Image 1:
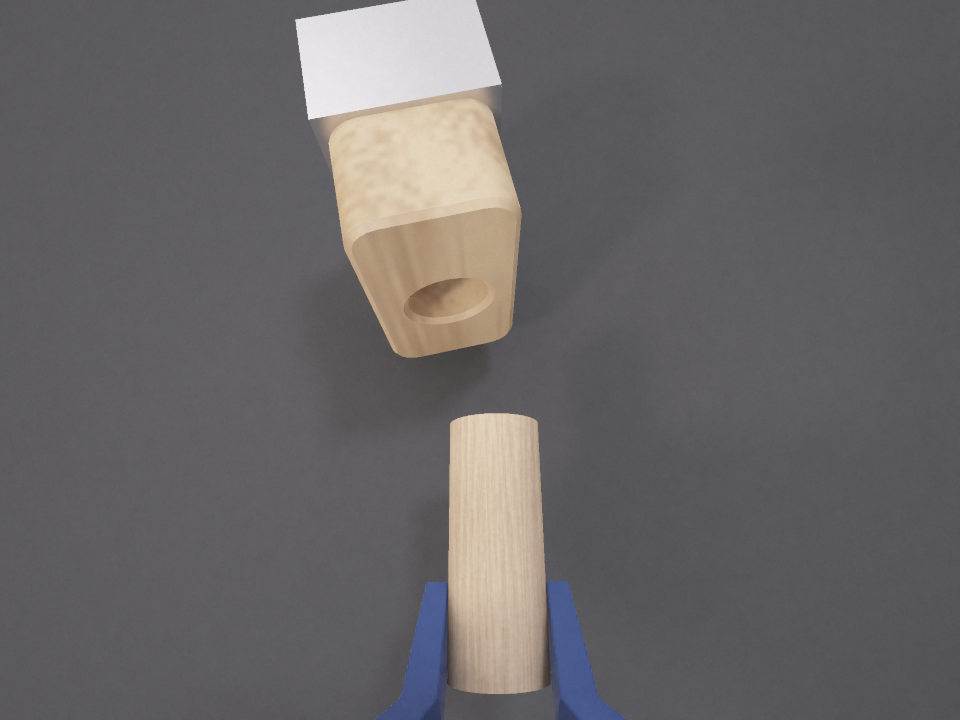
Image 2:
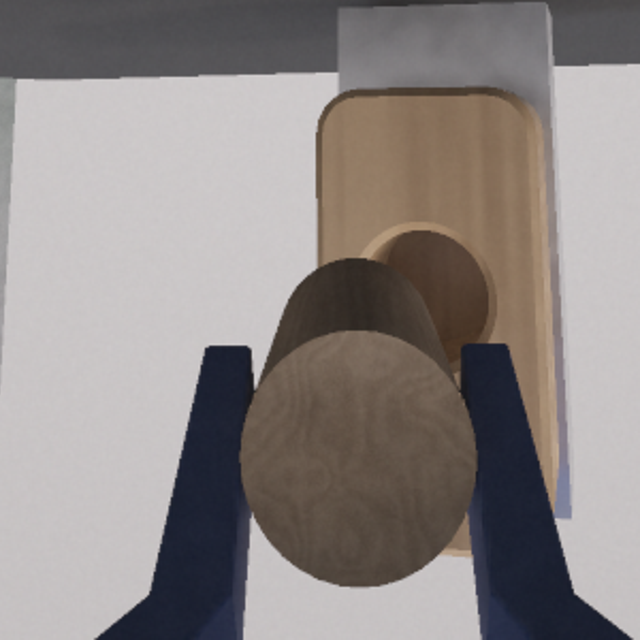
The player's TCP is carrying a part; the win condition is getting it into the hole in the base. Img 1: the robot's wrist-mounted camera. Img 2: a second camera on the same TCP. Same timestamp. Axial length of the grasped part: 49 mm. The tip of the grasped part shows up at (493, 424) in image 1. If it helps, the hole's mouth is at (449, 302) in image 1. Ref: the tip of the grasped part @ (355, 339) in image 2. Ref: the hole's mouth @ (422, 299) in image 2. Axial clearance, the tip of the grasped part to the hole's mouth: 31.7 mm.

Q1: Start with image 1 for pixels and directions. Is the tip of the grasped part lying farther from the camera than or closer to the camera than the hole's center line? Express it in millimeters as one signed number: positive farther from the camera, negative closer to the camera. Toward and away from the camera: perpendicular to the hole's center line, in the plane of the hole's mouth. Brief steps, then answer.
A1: Tip at (493, 424), hole at (449, 302)
Gap along the axis ≈ 31.7 mm
Pushed straight in, it lands at (464, 299)
Its miss has a component of 0.2 px closer to the camera
Scale that way ≈ 1.91 px/mm
Offset = 0.2 / 1.91 = 0.1 mm
Final answer: -0.1
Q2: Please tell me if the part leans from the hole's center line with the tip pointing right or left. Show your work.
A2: Tip at (493, 424)
30 mm back along its center line: (496, 571)
If it were straight, that would be at (527, 568)
The difference has a component of 30.6 px left
At about 5.0 px/mm, that's 30.6 / 5.0 = 6.1 mm
Its tail end leans asin(6.1 / 30) = 12° that way, so its tip points right
Final answer: right
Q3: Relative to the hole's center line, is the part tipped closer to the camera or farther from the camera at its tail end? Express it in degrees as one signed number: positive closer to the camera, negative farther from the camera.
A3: 1
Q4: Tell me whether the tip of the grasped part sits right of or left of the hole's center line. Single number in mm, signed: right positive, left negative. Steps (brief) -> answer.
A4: Tip at (493, 424), hole at (449, 302)
Gap along the axis ≈ 31.7 mm
Pushed straight in, it lands at (464, 299)
Its miss has a component of 15.4 px right
Scale that way ≈ 4.14 px/mm
Offset = 15.4 / 4.14 = 3.7 mm
Final answer: 3.7
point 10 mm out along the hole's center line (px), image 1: (457, 340)
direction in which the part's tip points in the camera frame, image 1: [-0.01, -0.93, 0.36]
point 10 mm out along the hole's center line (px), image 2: (412, 309)
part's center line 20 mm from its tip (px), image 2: (356, 375)
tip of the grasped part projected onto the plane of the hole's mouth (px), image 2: (397, 300)
